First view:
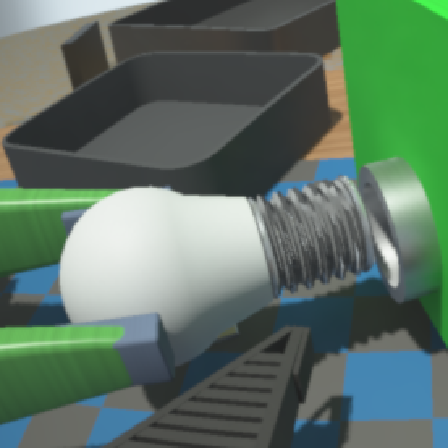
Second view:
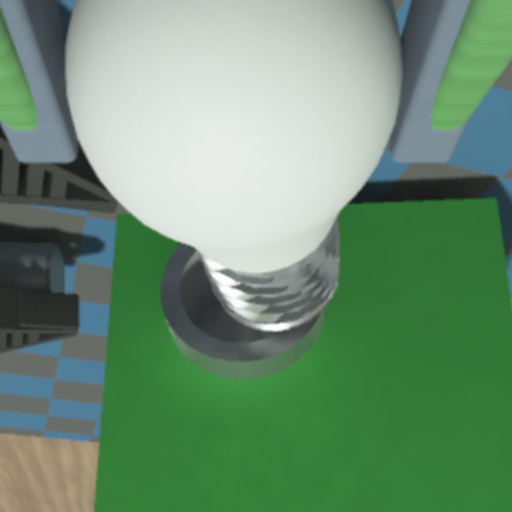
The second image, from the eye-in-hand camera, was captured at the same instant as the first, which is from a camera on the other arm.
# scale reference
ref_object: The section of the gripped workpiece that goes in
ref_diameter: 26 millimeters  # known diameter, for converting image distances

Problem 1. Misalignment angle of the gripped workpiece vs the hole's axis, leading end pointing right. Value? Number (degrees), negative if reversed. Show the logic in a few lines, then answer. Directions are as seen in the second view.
Leading end at (275, 275)
50 mm back along its center line: (238, 103)
If it were straight, that would be at (268, 83)
The difference has a component of 31.7 px left
At about 7.39 px/mm, that's 31.7 / 7.39 = 4.3 mm
Its rear end leans asin(4.3 / 50) = 5° that way, so its leading end points right
Answer: 5
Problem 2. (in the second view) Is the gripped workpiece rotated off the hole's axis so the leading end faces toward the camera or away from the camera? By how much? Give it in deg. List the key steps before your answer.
Leading end at (275, 275)
50 mm back along its center line: (238, 103)
If it were straight, that would be at (268, 83)
The difference has a component of 15.1 px toward the camera
At about 5.72 px/mm, that's 15.1 / 5.72 = 2.6 mm
Its rear end leans asin(2.6 / 50) = 3° that way, so its leading end points away from the camera
Answer: Away, 3°
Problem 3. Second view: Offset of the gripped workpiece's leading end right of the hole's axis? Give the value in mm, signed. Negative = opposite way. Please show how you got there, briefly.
Leading end at (275, 275), hole at (242, 285)
Gap along the axis ≈ 3.8 mm
Pushed straight in, it lands at (276, 285)
Its miss has a component of 33.5 px right
Scale that way ≈ 4.82 px/mm
Offset = 33.5 / 4.82 = 7.0 mm
Answer: 7.0
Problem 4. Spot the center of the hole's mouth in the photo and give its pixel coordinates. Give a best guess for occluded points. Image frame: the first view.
(379, 235)
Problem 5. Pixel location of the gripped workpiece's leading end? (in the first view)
(356, 223)
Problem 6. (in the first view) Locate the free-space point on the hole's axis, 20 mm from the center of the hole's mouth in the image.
(301, 256)
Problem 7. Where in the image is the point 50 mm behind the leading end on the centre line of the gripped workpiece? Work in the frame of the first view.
(162, 275)
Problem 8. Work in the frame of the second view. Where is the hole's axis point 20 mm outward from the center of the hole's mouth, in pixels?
(235, 229)
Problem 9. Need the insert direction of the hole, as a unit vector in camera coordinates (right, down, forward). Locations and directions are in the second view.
[0.08, 0.35, 0.93]
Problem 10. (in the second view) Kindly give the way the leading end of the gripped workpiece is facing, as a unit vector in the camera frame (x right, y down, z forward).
[0.16, 0.29, 0.94]
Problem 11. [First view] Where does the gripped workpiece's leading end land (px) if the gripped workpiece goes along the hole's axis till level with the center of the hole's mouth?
(371, 219)
